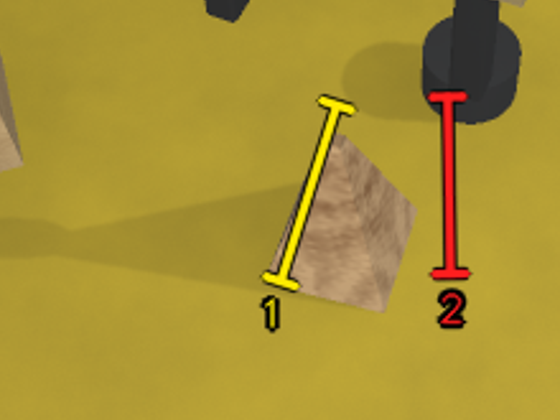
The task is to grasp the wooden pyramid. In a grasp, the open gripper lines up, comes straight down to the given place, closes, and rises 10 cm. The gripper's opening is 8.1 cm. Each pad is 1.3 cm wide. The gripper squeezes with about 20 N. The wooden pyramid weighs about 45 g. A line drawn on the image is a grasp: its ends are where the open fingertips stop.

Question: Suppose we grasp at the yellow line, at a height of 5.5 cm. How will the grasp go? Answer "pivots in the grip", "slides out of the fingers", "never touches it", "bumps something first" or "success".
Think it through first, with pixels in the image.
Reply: Open fingertips: (280, 281) and (336, 105)
Way in: clear.
The fingers overlap it by 2.2 cm from their tips.
Width at the pads: 1.7 cm
Once gripped, the pads press on it about 15° from head-on.
Weight: about 45 g
Center of mass: (340, 218), 0.5 cm horizontally from the middle of where it's gripped
The pads can hold that.
Answer: success
